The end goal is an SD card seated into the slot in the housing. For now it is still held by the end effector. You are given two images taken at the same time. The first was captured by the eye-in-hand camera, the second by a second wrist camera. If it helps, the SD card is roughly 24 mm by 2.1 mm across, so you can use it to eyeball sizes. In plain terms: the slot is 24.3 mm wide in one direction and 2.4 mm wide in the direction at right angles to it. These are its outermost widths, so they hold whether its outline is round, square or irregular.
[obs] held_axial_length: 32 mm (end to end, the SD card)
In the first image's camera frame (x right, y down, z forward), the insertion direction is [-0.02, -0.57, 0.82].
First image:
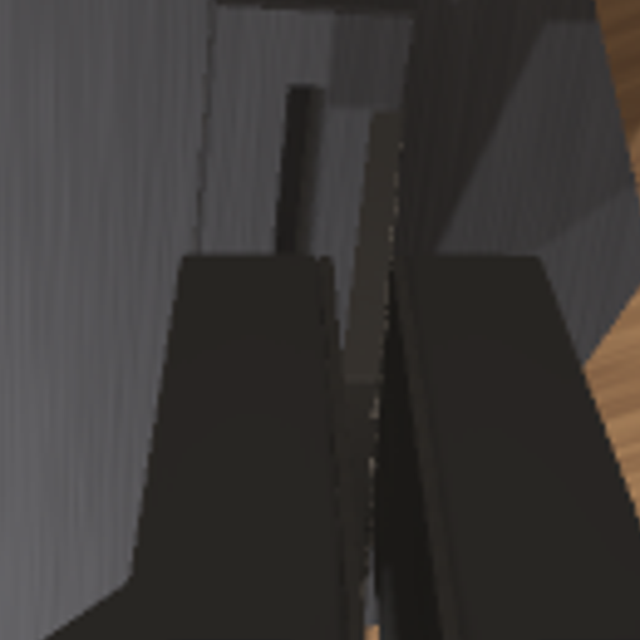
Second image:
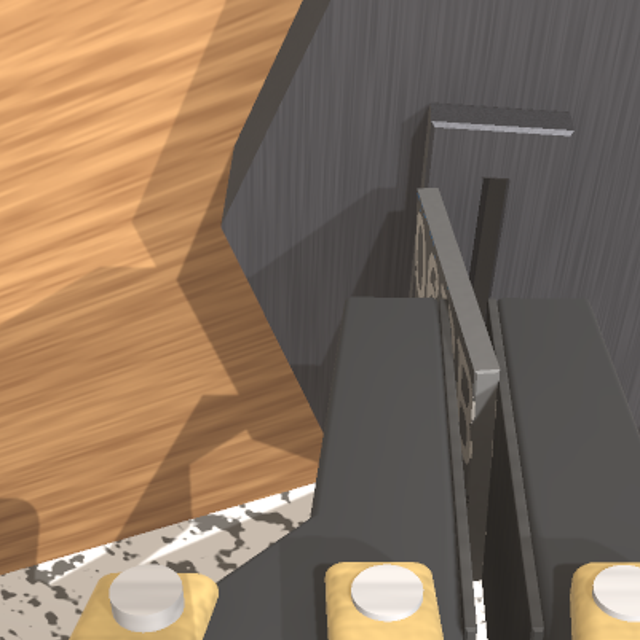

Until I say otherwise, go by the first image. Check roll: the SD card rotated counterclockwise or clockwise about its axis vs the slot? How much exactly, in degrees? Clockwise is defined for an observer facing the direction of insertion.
4 degrees counterclockwise
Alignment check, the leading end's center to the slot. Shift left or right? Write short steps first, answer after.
Leading end at (378, 260), slot at (293, 245)
Gap along the axis ≈ 2.2 mm
Pushed straight in, it lands at (375, 246)
Its miss has a component of 82.1 px right
Scale that way ≈ 13.71 px/mm
Offset = 82.1 / 13.71 = 6.0 mm
Answer: Left
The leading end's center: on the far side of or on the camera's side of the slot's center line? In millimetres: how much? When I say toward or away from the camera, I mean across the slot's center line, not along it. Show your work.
The first image: leading end at (378, 260), slot at (293, 245)
The second image: leading end at (424, 289), slot at (480, 278)
Let g be the gap along the axis, d the offset away from the first image's camera, and s the offset to the right in the first image
s ≈ 6.0 mm
In the first image it looks 1.6 mm out along the axis: 0.45 g + 0.89 d - 0.04 s = 1.6
In the second image it looks 0.5 mm out along the axis: 0.58 g - 0.81 d = 0.5
Solving: g = 2.2 mm, d = 1.0 mm
Answer: 1.0 mm to the far side
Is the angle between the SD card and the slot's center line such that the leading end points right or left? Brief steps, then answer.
Leading end at (378, 260)
20 mm back along its center line: (361, 424)
If it were straight, that would be at (401, 406)
The difference has a component of 41.8 px left
At about 15.78 px/mm, that's 41.8 / 15.78 = 2.6 mm
Its rear end leans asin(2.6 / 20) = 7° that way, so its leading end points right
Answer: Right
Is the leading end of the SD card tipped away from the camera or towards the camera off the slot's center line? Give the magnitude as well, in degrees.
3 degrees towards
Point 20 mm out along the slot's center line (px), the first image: (304, 387)
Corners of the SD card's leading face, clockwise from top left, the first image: (372, 108), (402, 109), (383, 396), (356, 394)
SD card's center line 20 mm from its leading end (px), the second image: (456, 402)
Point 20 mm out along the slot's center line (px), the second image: (492, 401)
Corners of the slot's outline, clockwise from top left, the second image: (483, 179), (507, 180), (477, 366), (456, 365)
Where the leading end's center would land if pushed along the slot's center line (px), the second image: (423, 277)
